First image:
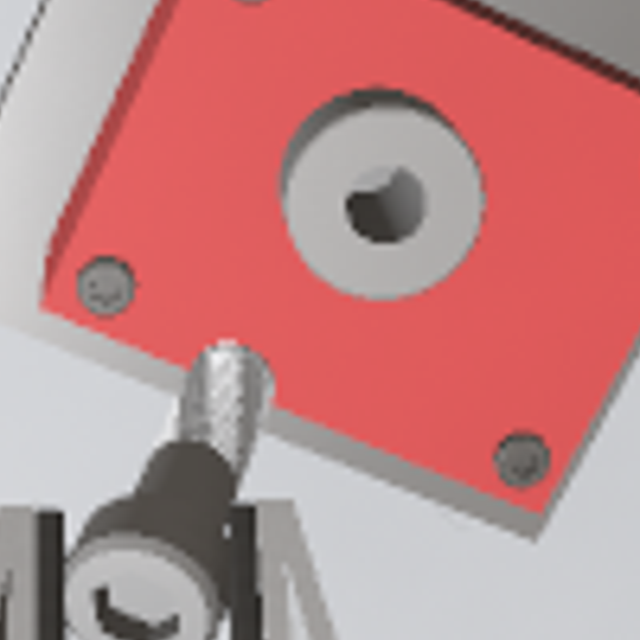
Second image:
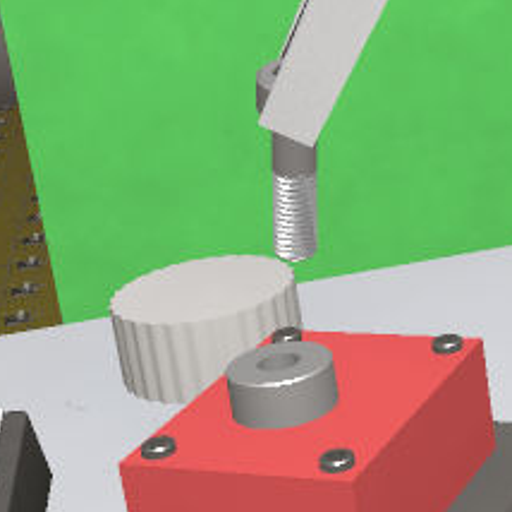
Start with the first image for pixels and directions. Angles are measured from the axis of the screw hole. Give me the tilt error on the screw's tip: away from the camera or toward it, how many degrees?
Toward the camera, 3°
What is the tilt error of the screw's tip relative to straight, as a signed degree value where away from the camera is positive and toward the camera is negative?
-3°
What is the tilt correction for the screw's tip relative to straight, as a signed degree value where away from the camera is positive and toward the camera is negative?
+3°
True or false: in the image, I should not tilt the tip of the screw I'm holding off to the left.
False
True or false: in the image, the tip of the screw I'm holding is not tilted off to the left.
True
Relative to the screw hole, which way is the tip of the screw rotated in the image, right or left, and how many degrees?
Right, 16 degrees
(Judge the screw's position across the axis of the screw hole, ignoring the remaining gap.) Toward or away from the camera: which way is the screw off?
Away from the camera
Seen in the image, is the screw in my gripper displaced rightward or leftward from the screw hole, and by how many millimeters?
Leftward, 19.0 mm
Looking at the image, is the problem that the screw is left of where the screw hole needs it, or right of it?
It's left of it.
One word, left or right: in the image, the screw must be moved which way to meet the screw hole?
right
